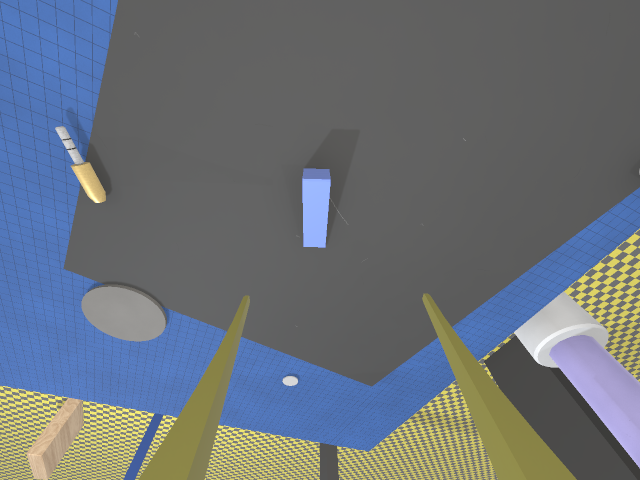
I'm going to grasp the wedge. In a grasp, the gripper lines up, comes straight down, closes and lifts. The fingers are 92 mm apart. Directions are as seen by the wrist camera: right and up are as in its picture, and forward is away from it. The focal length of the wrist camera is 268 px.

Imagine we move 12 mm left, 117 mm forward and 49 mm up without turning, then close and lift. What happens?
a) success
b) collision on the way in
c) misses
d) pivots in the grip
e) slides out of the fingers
a

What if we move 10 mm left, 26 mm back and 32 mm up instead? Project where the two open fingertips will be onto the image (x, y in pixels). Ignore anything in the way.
[211, 236] and [423, 234]

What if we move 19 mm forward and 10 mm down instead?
[258, 308] and [410, 306]
